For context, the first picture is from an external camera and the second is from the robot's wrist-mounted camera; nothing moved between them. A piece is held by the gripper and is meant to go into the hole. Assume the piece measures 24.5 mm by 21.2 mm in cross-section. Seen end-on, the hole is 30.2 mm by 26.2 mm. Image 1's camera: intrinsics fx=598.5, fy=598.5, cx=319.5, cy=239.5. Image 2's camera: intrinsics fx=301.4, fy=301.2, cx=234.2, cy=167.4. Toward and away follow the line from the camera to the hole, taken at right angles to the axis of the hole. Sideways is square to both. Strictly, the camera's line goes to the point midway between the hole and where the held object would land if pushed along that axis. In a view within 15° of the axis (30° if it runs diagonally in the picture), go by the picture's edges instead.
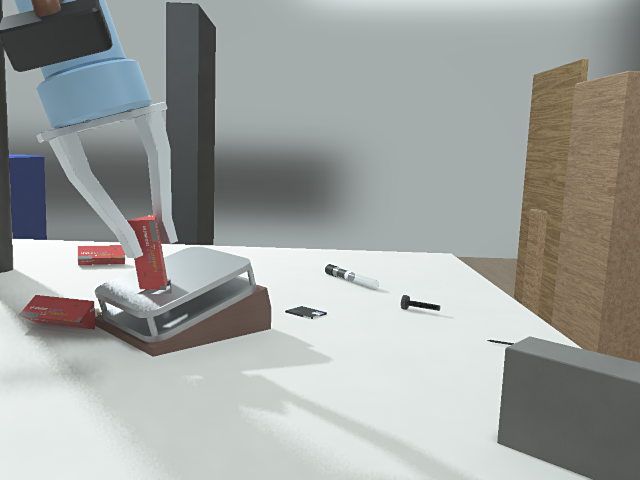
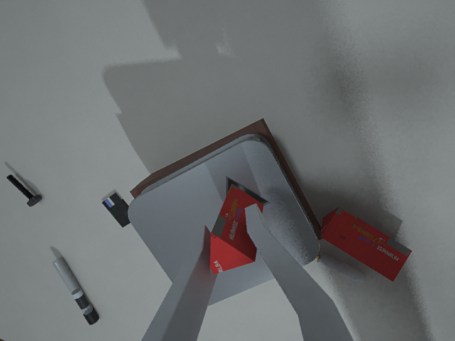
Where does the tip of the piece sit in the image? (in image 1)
(157, 286)
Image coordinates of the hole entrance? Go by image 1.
(158, 288)
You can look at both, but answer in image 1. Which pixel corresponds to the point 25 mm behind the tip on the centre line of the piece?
(152, 256)
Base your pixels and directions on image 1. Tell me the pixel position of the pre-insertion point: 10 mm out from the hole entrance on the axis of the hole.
(155, 277)
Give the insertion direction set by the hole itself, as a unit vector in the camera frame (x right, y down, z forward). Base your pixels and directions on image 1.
[0.16, 0.93, 0.34]
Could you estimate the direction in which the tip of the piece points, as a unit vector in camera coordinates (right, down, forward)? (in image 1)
[0.10, 0.96, 0.25]
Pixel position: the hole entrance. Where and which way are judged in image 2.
(241, 201)
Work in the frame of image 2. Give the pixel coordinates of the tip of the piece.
(241, 202)
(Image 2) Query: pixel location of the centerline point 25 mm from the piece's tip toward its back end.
(235, 222)
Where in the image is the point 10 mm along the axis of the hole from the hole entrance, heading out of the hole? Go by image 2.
(240, 207)
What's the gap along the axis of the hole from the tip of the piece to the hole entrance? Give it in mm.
2 mm
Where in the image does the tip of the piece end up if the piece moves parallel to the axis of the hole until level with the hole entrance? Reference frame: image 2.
(241, 201)
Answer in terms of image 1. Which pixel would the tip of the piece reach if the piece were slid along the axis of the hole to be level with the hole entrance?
(158, 288)
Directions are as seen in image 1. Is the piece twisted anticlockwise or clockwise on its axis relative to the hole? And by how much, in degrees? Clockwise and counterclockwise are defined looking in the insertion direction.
3.2° clockwise
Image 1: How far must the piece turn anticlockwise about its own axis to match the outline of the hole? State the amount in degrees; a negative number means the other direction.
+3.2
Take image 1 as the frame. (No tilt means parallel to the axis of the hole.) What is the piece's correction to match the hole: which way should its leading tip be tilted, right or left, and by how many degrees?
Right, 5.6 degrees
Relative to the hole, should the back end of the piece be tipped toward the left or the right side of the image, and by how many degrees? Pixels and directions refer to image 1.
Toward the left side, 5.6 degrees
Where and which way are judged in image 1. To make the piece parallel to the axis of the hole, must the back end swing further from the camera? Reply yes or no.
no
